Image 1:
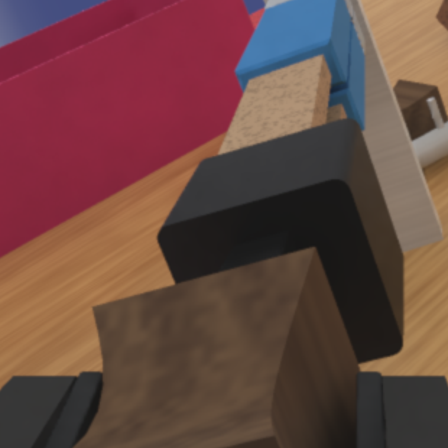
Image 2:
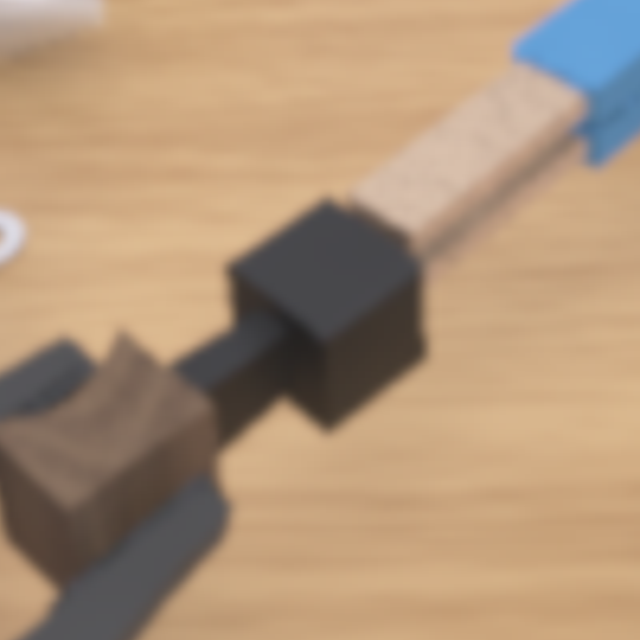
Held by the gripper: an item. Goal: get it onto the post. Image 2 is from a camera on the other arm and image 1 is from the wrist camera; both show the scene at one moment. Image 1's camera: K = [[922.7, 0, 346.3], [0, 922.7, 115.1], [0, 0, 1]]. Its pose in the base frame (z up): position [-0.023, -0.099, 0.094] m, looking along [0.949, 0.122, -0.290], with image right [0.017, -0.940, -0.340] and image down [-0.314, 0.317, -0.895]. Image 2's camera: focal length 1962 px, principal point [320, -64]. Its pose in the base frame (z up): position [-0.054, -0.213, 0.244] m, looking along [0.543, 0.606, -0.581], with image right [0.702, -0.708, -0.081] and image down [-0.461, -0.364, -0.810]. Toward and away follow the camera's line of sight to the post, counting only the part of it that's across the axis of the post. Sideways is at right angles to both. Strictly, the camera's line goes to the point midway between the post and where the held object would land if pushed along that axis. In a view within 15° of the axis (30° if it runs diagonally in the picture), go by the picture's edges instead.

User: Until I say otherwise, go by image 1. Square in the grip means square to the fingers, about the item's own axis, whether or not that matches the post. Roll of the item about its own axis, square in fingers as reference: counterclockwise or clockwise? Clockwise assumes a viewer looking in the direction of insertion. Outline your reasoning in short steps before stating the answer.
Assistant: Across its leading end, its midline runs from [224, 235] to [382, 191]
Square in the fingers, that would run from [218, 211] to [386, 215]
So it's rolled about 18° counterclockwise
Final answer: counterclockwise

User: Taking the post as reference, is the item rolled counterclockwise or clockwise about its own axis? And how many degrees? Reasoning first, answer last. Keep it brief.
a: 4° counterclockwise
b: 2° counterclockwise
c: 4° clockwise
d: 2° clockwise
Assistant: Across its leading end, its midline runs from [224, 235] to [382, 191]
Matched to the post, that would run from [224, 237] to [381, 189]
So it's rolled about 2° clockwise
Final answer: d

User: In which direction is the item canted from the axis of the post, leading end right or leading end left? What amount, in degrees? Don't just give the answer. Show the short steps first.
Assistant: Leading end at [302, 213]
30 mm back along its center line: [261, 365]
If it were straight, that would be at [278, 366]
The difference has a component of 16.9 px left
At about 12.29 px/mm, that's 16.9 / 12.29 = 1.4 mm
Its back end leans asin(1.4 / 30) = 3° that way, so its leading end points right
Final answer: right, 3°

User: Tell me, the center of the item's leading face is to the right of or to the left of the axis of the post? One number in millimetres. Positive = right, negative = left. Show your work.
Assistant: Leading end at [302, 213], post at [279, 194]
Gap along the axis ≈ 3.5 mm
Pushed straight on, it lands at [304, 201]
Its miss has a component of 25.0 px right
Scale that way ≈ 8.65 px/mm
Offset = 25.0 / 8.65 = 2.9 mm
Final answer: 2.9

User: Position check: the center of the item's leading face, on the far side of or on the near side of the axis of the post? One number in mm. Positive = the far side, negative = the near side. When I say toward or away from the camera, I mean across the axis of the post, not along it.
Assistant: 0.2

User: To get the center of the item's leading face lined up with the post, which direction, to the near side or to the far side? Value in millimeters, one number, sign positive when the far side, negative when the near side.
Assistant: -0.2
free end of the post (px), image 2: [381, 245]
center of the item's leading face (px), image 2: [377, 277]
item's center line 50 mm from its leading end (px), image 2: [75, 496]
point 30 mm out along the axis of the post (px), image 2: [217, 376]
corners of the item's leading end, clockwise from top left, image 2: [325, 190], [427, 263], [429, 364], [331, 290]
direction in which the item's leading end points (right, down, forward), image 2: [0.73, -0.43, 0.53]
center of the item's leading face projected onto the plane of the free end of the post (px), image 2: [395, 262]

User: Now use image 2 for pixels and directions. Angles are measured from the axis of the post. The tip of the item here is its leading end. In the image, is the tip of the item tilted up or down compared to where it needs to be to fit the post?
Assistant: down
